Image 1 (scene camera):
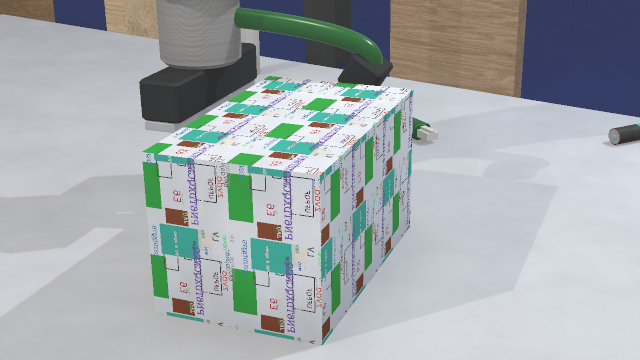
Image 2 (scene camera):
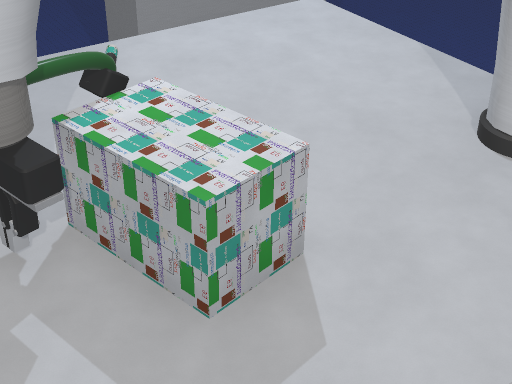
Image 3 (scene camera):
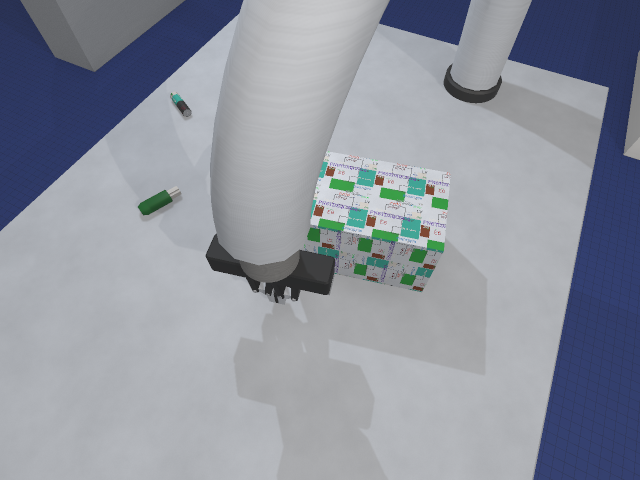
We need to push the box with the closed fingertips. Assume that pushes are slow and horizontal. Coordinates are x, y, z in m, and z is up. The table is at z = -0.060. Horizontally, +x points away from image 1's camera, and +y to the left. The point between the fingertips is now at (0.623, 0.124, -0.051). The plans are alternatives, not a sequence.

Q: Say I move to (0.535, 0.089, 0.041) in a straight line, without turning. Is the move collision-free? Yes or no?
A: No

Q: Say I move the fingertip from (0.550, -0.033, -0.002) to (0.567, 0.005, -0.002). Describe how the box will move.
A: It slides, and turns counterclockwise by about 15° (seen from above).
